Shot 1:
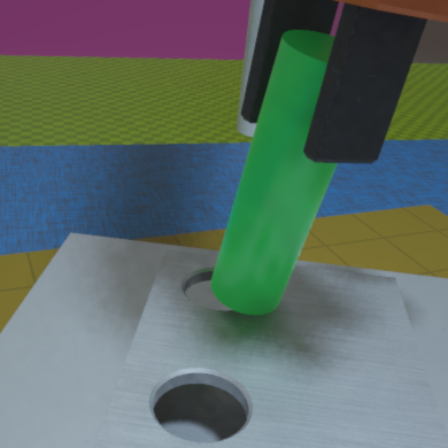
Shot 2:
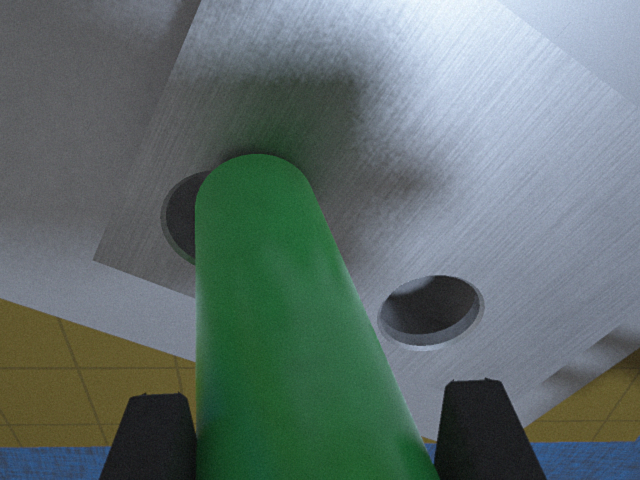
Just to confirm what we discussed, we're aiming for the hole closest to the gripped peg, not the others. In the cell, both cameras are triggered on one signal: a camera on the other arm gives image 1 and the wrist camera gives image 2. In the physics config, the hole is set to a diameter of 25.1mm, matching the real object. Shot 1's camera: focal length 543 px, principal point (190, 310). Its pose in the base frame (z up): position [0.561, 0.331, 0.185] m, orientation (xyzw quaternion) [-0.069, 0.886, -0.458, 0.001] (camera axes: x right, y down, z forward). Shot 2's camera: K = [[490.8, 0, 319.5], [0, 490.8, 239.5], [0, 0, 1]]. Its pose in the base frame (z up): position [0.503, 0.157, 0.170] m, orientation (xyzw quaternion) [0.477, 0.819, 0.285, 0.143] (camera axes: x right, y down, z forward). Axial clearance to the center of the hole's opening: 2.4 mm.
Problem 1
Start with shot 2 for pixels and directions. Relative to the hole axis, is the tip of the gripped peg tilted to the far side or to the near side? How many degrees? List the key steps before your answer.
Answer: Tip at (256, 209)
50 mm back along its center line: (299, 412)
If it were straight, that would be at (229, 438)
The difference has a component of 26.3 px to the near side
At about 4.89 px/mm, that's 26.3 / 4.89 = 5.4 mm
Its back end leans asin(5.4 / 50) = 6° that way, so its tip points to the far side
Final answer: 6° to the far side
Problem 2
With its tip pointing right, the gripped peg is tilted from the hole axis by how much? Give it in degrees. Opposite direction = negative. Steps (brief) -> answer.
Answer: Tip at (256, 209)
50 mm back along its center line: (299, 412)
If it were straight, that would be at (229, 438)
The difference has a component of 63.7 px right
At about 8.34 px/mm, that's 63.7 / 8.34 = 7.6 mm
Its back end leans asin(7.6 / 50) = 9° that way, so its tip points left
Final answer: -9
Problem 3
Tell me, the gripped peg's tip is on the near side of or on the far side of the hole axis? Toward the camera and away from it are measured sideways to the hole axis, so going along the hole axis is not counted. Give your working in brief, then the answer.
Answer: Shot 2: tip at (256, 209), hole at (225, 225)
Shot 1: tip at (245, 289), hole at (220, 287)
Let g be the gap along the axis, d the offset away from shot 2's camera, and s the offset to the right in shot 2
s ≈ 5.7 mm
In shot 2 it looks -4.5 mm out along the axis: 0.59 g + 0.81 d - 0.04 s = -4.5
In shot 1 it looks 0.1 mm out along the axis: 0.84 g - 0.15 d - 0.52 s = 0.1
Solving: g = 2.4 mm, d = -7.0 mm
Final answer: near side
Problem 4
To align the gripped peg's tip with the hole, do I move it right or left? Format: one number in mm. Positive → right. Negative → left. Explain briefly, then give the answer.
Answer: Tip at (256, 209), hole at (225, 225)
Gap along the axis ≈ 2.4 mm
Pushed straight in, it lands at (256, 203)
Its miss has a component of 27.5 px right
Scale that way ≈ 4.85 px/mm
Offset = 27.5 / 4.85 = 5.7 mm
Final answer: -5.7
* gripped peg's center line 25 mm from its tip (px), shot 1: (267, 228)
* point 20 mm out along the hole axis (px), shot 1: (226, 235)
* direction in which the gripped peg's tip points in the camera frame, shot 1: [-0.19, 0.72, 0.67]
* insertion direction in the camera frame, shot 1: [-0.06, 0.81, 0.58]
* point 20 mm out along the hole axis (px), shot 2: (212, 290)
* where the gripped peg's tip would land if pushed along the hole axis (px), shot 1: (244, 295)
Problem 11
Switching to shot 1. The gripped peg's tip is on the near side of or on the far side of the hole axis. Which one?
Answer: near side
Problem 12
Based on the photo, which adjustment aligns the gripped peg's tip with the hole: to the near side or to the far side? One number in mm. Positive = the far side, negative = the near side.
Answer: 3.2
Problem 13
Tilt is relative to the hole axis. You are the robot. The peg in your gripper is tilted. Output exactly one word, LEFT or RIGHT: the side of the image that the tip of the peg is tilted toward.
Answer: LEFT
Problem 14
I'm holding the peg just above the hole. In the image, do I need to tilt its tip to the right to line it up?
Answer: Yes
